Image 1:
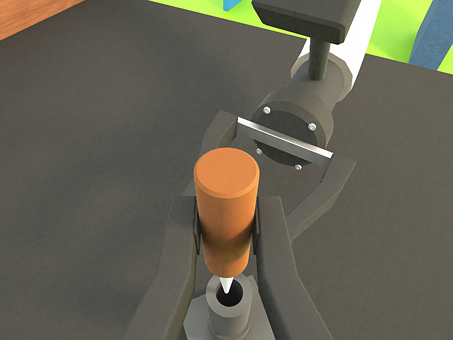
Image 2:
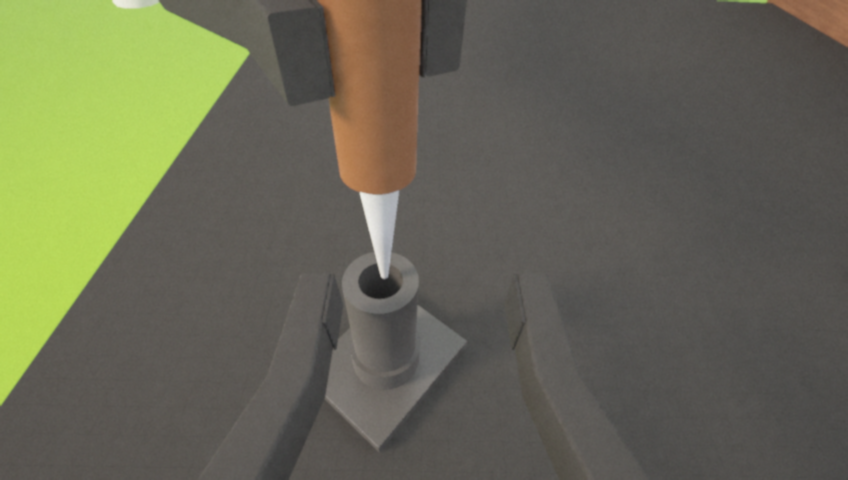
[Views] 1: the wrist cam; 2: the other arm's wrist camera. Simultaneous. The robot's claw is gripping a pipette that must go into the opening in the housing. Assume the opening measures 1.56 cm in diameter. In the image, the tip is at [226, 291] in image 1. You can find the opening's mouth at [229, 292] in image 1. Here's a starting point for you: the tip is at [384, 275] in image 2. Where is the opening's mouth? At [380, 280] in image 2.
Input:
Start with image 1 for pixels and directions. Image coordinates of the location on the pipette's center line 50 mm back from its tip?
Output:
[226, 252]
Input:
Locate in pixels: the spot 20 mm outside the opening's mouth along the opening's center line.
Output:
[229, 279]
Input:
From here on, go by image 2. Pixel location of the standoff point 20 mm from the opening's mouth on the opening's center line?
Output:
[377, 242]
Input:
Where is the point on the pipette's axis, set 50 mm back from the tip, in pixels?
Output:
[377, 156]
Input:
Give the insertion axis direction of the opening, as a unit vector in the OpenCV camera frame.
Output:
[-0.04, 0.67, 0.75]
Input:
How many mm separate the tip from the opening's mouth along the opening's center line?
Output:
2 mm
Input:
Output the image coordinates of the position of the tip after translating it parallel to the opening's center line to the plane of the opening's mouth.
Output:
[384, 278]
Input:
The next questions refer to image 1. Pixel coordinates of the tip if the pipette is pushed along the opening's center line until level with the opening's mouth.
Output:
[226, 292]
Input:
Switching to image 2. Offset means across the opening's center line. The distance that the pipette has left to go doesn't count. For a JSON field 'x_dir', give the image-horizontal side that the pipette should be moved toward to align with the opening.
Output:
left
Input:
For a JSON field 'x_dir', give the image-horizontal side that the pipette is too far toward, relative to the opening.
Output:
right
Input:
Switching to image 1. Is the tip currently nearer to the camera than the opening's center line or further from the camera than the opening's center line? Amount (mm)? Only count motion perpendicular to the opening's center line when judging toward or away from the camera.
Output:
0 mm
